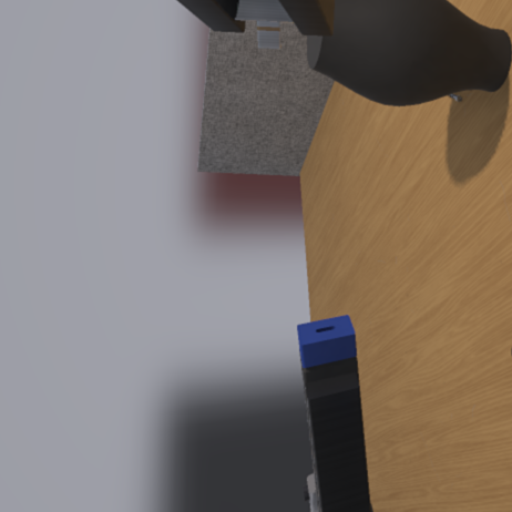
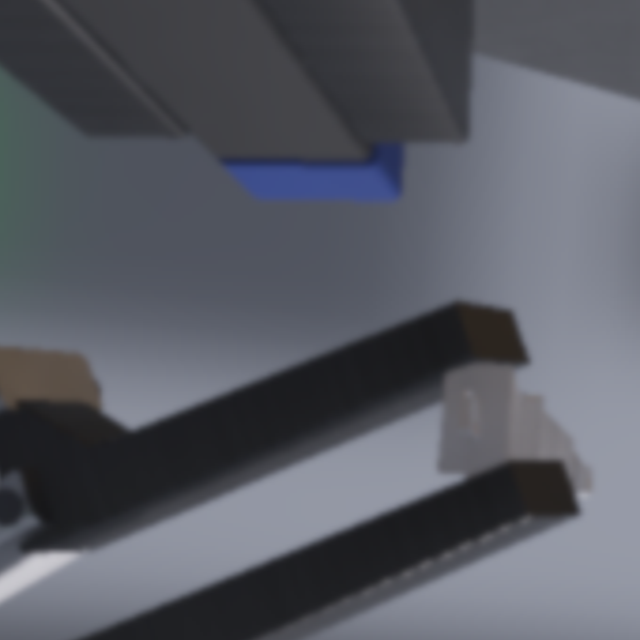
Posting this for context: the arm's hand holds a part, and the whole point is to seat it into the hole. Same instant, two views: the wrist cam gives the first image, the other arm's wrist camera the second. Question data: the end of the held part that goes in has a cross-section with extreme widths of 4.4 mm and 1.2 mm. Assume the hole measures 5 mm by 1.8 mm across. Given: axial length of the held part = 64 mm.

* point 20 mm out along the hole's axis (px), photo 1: x=318, y=256
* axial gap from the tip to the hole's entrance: 69.1 mm
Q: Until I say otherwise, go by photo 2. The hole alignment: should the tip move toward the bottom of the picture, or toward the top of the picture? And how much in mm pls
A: up, 5.7 mm
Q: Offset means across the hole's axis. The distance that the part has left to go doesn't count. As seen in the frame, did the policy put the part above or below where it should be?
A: Below
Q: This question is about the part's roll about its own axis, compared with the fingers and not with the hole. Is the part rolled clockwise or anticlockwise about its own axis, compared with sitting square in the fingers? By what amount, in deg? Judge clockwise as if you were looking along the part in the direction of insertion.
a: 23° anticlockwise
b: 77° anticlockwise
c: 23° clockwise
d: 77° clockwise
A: a
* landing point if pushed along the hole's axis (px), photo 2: x=246, y=184
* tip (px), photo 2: x=465, y=411
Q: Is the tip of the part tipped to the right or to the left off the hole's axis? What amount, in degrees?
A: 0°
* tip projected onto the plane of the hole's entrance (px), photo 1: x=304, y=345
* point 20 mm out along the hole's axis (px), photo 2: x=402, y=203
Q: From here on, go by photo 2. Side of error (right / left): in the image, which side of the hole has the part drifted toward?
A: Left
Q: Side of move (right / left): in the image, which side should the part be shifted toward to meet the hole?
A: Right
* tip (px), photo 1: x=269, y=48
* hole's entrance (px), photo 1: x=325, y=329
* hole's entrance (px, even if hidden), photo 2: x=329, y=103
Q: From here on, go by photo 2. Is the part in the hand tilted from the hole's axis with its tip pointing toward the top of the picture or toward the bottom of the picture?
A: down
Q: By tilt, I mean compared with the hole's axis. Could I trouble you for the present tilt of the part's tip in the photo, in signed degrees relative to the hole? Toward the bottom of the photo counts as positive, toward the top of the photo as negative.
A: +4°
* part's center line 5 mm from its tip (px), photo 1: x=268, y=22
